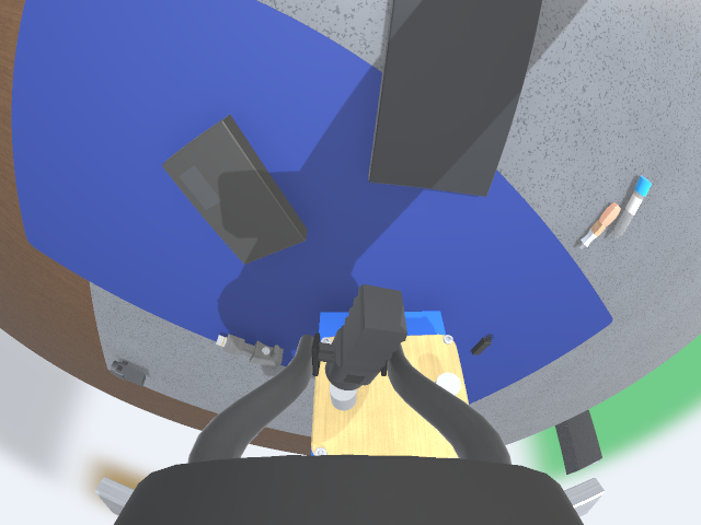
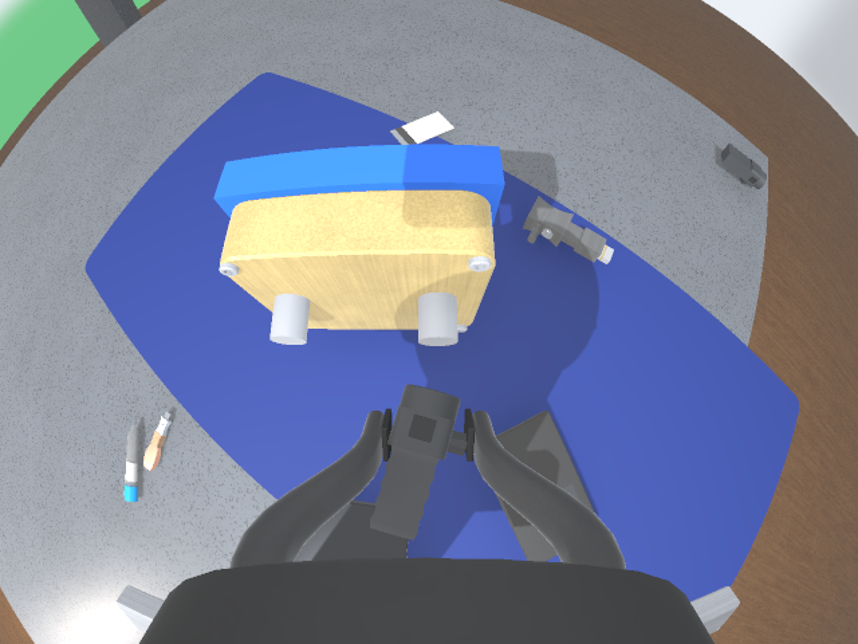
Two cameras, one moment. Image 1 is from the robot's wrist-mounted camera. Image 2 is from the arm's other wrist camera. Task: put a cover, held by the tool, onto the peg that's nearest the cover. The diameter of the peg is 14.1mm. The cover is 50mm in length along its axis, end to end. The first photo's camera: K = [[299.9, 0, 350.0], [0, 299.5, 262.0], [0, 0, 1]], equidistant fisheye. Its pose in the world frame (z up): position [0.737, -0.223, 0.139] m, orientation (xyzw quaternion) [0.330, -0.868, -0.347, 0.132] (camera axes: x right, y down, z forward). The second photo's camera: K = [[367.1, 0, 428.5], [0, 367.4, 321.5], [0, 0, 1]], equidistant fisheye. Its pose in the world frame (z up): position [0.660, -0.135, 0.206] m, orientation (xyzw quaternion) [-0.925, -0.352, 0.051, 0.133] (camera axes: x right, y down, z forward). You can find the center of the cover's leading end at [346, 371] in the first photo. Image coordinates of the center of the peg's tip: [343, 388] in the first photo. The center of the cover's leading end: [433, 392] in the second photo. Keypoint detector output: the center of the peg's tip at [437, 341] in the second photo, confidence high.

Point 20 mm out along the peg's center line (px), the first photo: [342, 372]
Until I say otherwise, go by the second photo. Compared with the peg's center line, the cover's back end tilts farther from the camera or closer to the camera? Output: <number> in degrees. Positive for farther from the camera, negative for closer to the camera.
0
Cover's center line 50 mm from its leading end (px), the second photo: [394, 525]
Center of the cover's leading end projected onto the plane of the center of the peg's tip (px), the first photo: [346, 385]
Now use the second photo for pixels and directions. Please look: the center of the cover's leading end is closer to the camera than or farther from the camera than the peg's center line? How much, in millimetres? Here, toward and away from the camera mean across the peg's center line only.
Farther, 1.6 mm
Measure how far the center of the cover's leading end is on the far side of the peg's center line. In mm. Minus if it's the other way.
1.6
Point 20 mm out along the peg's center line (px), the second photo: [438, 397]
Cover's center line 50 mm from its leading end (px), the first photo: [384, 308]
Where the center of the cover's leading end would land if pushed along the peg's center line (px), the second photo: [433, 342]
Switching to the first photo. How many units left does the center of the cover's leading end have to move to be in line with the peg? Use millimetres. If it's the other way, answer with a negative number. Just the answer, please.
1.8
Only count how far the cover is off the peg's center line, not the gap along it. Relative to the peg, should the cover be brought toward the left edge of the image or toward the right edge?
It should be brought toward the left edge.
